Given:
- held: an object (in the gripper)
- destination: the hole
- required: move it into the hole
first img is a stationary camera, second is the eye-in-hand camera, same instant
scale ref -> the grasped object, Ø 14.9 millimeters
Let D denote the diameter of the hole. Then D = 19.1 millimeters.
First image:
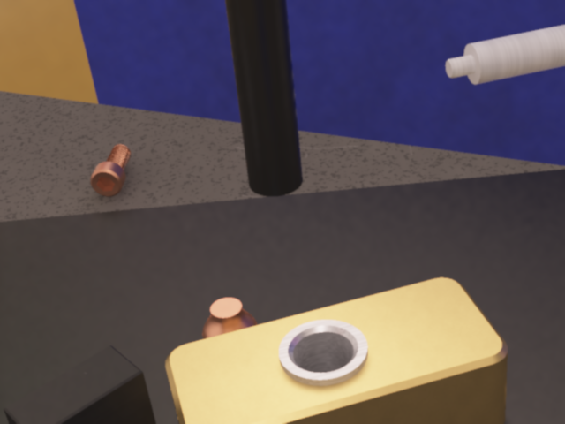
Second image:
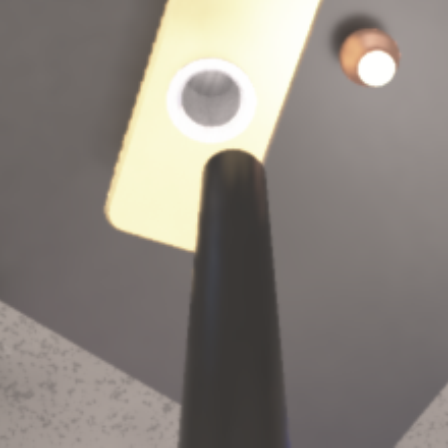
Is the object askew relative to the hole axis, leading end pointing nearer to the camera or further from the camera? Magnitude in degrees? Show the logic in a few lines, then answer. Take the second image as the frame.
If it were straight, the object would be seen about 28° from end-on
It's seen about 28° from end-on
Its rear end leans 28 - 28 = 0°
Answer: 0°
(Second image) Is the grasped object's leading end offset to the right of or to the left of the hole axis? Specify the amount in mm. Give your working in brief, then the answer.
Leading end at (233, 178), hole at (211, 101)
Gap along the axis ≈ 60.7 mm
Pushed straight in, it lands at (227, 83)
Its miss has a component of 17.1 px to the right
Scale that way ≈ 3.21 px/mm
Offset = 17.1 / 3.21 = 5.3 mm
Answer: Right, 5.3 mm
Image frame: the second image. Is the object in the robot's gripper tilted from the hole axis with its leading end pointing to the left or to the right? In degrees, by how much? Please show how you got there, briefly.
Leading end at (233, 178)
50 mm back along its center line: (233, 328)
If it were straight, that would be at (242, 327)
The difference has a component of 9.2 px to the left
At about 6.14 px/mm, that's 9.2 / 6.14 = 1.5 mm
Its rear end leans asin(1.5 / 50) = 2° that way, so its leading end points to the right
Answer: Right, 2°
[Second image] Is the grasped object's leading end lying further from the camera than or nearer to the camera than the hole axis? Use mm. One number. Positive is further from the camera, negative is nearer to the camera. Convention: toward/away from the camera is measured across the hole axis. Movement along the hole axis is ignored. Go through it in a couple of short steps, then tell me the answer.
The second image: leading end at (233, 178), hole at (211, 101)
The first image: leading end at (275, 181), hole at (322, 348)
Let g be the gap along the axis, d the offset away from the second image's camera, and s the offset to the right in the second image
s ≈ 5.3 mm
In the second image it looks 17.3 mm out along the axis: 0.38 g + 0.93 d - 0.03 s = 17.3
In the first image it looks 46.4 mm out along the axis: 0.75 g + 0.36 d + 0.56 s = 46.4
Solving: g = 60.8 mm, d = -6.1 mm
Answer: -6.1
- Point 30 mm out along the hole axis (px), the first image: (314, 270)
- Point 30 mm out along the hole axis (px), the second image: (211, 143)
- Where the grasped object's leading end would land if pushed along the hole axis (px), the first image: (297, 348)
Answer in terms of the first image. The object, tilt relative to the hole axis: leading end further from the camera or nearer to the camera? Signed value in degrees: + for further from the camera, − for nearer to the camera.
+1
